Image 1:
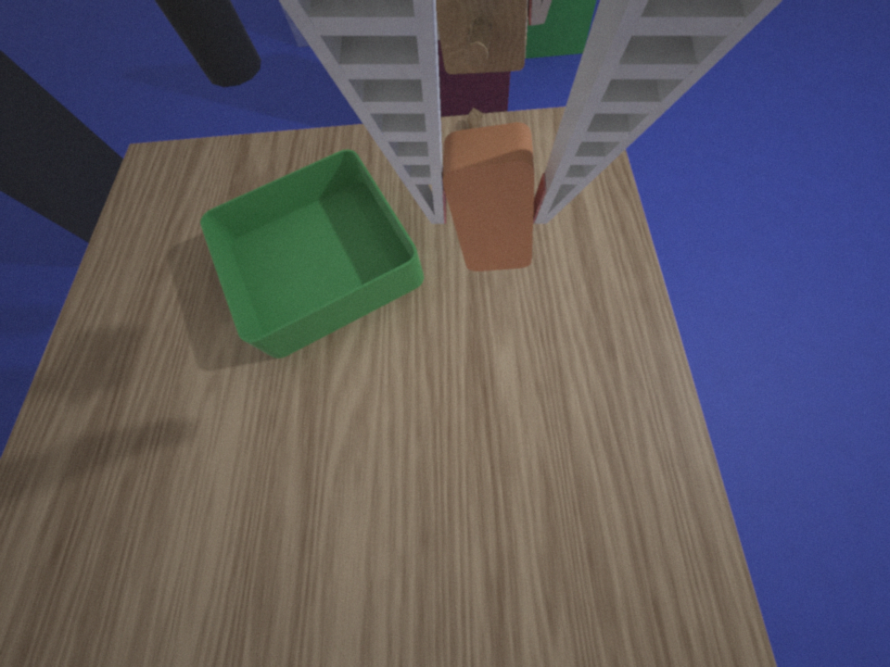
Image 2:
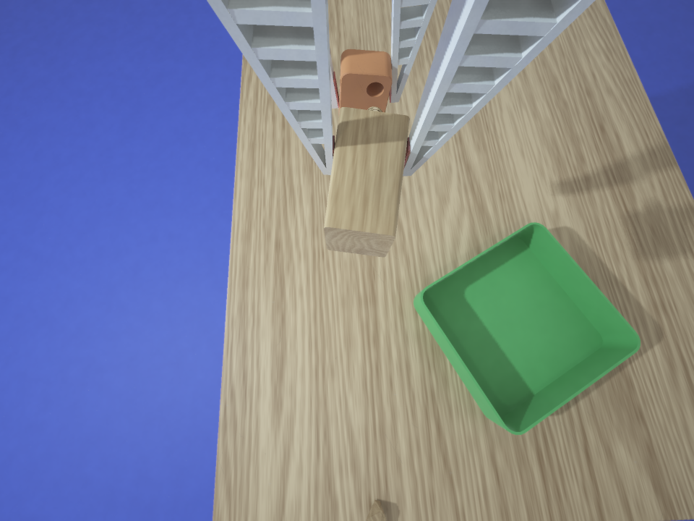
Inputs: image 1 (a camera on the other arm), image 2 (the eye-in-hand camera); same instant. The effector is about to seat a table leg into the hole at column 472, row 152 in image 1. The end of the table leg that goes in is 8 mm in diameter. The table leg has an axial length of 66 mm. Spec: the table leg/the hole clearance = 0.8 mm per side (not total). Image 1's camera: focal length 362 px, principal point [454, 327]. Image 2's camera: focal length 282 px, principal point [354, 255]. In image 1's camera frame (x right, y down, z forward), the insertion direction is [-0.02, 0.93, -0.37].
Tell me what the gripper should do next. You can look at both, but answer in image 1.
Swing the table leg's rear end 7° left, pivoting on its tip. Move the table leg 1 mm left and 13 mm away from the camera. Then push it straight in.
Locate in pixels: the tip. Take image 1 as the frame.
[476, 55]
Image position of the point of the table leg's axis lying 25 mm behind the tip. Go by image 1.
[485, 6]
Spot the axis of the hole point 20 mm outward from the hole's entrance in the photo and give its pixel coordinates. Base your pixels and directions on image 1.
[472, 109]
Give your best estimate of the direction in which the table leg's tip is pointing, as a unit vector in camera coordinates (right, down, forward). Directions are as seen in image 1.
[-0.15, 0.93, -0.34]
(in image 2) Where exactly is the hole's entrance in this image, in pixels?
[375, 89]
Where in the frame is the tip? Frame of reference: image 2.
[374, 112]
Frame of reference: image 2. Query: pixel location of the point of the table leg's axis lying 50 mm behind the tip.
[362, 207]
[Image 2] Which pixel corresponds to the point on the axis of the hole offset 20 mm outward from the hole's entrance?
[376, 120]
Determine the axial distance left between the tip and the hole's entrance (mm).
28 mm
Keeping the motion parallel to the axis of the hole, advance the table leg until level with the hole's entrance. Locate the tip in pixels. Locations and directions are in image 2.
[373, 67]
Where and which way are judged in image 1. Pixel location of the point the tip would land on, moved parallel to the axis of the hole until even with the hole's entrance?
[476, 116]
